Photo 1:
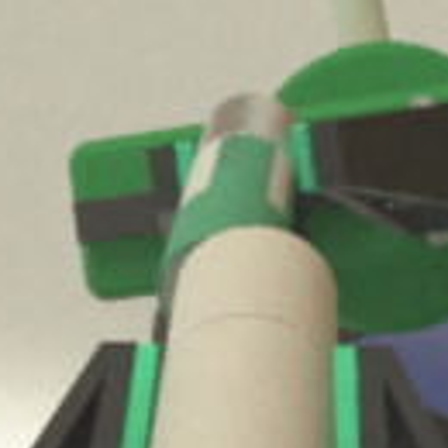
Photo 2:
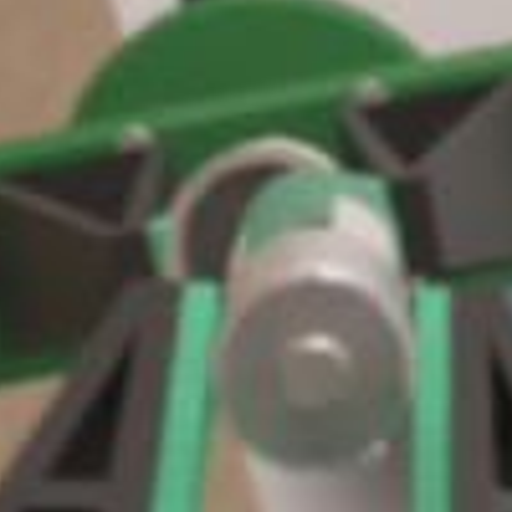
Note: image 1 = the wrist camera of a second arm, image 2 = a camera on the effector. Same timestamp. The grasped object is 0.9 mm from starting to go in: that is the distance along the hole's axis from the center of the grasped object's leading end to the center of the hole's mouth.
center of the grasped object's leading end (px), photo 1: (217, 293)
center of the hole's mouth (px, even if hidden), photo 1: (256, 294)
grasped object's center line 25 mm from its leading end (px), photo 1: (237, 208)
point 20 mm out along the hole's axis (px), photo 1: (263, 207)
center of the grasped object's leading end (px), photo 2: (317, 245)
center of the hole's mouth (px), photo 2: (266, 248)
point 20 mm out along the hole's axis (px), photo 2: (262, 261)
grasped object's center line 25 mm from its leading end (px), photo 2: (316, 300)
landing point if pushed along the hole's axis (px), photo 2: (317, 245)
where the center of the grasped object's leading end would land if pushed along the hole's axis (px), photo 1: (216, 298)
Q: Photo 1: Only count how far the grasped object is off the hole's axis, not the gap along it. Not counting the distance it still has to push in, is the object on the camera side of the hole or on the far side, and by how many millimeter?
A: On the far side, 1.0 mm.
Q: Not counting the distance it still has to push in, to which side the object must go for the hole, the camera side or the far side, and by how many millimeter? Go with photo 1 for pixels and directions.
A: To the camera side, 1.0 mm.
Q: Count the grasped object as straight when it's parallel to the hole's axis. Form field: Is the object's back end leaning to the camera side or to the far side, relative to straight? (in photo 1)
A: The back end leans 7° to the far side.
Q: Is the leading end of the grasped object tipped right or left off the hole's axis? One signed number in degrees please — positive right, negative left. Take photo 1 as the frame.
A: -3
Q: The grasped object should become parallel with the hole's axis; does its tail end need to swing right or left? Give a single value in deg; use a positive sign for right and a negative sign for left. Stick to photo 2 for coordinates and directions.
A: 1
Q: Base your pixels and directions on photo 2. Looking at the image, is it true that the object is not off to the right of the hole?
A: No
